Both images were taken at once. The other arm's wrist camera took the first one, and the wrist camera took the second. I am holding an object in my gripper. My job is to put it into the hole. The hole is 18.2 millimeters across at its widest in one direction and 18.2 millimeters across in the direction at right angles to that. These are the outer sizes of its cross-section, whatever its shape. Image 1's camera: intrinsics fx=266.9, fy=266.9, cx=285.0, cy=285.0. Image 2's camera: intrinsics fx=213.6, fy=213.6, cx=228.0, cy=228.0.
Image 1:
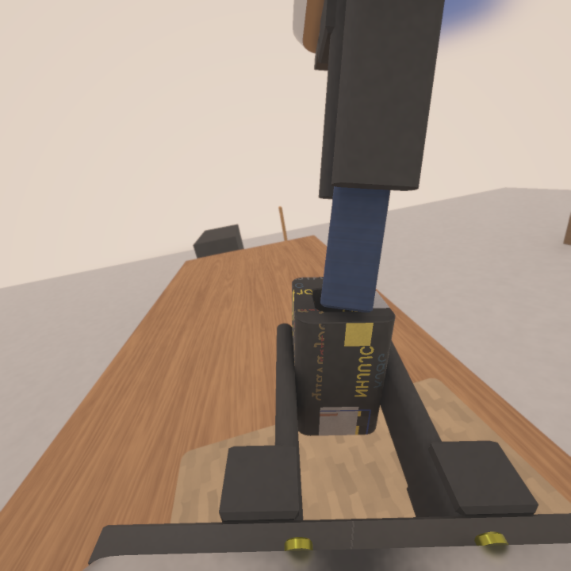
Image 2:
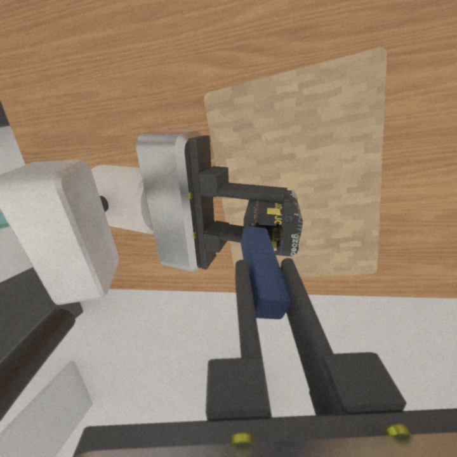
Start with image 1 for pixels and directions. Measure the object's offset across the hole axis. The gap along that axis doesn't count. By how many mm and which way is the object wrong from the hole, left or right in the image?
2.0 mm right
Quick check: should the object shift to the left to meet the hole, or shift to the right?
It should shift to the left.
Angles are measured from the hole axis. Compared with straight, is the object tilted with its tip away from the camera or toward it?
It's tilted with its tip toward the camera.
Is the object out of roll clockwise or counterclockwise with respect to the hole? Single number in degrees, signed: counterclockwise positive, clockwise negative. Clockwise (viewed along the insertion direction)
-12
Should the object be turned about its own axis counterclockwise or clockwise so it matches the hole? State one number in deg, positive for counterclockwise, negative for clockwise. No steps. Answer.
12
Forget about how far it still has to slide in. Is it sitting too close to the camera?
Yes
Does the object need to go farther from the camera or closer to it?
Farther from the camera, by 8.7 mm.
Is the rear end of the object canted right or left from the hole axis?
Right
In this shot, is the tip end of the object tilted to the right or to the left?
It's tilted to the left.
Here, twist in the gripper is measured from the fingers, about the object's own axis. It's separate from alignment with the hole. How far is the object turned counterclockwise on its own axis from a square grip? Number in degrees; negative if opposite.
-12
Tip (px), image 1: [345, 304]
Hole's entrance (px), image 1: [339, 298]
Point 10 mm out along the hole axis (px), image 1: [341, 271]
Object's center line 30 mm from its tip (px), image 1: [358, 205]
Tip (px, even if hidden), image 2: [253, 236]
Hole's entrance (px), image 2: [267, 235]
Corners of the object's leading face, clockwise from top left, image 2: [245, 226], [266, 228], [260, 245], [240, 243]
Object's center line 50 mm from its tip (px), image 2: [269, 301]
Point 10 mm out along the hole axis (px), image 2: [266, 244]
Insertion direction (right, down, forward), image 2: [0.19, -0.47, 0.86]
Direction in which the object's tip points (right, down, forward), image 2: [-0.06, -0.57, 0.82]
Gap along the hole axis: 2.1 mm
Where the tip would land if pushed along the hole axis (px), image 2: [253, 234]
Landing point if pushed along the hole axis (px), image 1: [344, 310]
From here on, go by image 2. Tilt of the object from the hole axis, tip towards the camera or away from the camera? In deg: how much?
Towards, 6 degrees
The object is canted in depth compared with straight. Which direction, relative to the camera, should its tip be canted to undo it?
Away from the camera
